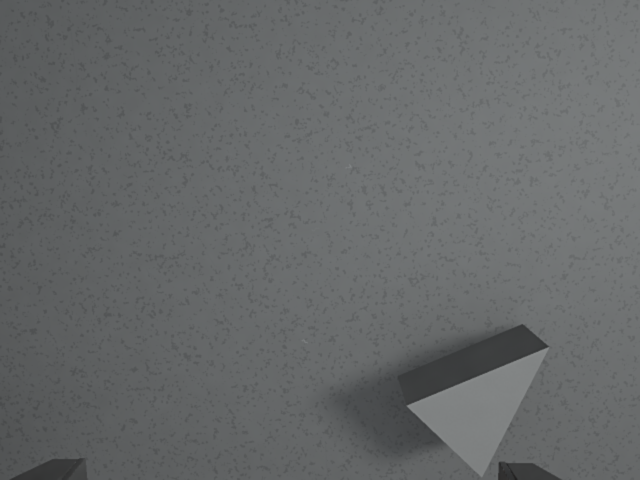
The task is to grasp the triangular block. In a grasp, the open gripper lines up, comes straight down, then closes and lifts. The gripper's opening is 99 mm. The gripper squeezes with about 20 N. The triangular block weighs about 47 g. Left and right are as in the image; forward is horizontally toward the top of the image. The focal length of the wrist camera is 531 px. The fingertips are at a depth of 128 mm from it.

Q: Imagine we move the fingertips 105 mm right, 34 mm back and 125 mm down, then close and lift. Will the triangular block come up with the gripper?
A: No

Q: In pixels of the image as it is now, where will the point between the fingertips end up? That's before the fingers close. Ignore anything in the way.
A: [531, 389]

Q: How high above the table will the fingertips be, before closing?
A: 16 mm
